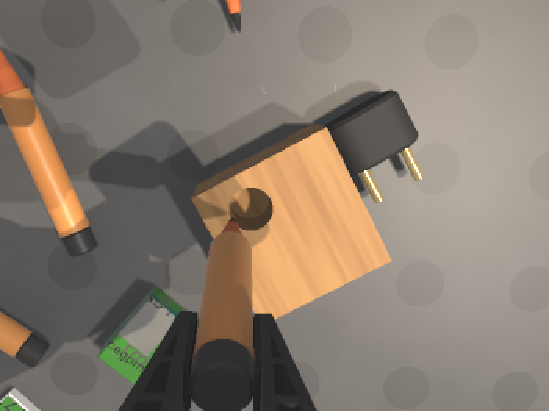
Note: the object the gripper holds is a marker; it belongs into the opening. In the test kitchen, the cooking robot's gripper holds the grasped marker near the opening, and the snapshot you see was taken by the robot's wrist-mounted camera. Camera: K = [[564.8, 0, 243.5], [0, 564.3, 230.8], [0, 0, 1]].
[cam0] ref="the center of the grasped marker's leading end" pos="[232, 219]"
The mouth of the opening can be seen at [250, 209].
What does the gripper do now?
Tilt the marker's back end 8° up in the image, pivoting on its leading end. Move the marker 6.9 mm right and 2.7 mm up in the image. Then push it straight in.
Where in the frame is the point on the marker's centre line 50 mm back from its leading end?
[228, 279]
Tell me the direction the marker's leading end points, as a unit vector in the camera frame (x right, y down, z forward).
[0.00, -0.37, 0.93]
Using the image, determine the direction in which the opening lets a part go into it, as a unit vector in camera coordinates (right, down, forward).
[-0.01, -0.23, 0.97]
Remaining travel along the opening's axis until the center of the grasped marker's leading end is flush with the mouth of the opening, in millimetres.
Can't tell exactly when looking along the axis: roughly 0 to 13 mm. A side view would help.
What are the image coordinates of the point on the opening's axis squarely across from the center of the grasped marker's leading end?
[251, 212]
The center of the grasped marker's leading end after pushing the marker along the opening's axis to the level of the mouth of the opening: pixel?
[232, 216]
